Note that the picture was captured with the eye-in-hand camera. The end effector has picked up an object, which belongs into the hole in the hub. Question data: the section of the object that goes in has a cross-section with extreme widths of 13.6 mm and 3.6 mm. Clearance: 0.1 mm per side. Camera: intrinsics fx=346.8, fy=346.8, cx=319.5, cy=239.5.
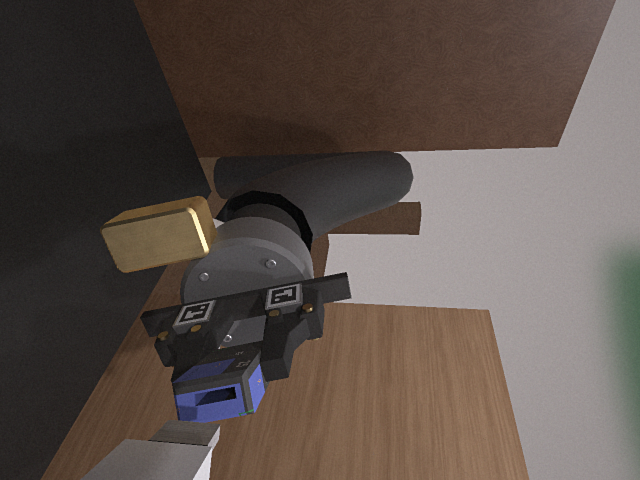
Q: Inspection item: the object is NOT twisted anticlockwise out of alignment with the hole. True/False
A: True
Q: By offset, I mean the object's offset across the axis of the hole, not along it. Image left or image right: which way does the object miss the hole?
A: Image right
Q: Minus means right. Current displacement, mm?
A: -2.1 mm
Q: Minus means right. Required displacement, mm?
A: 2.1 mm
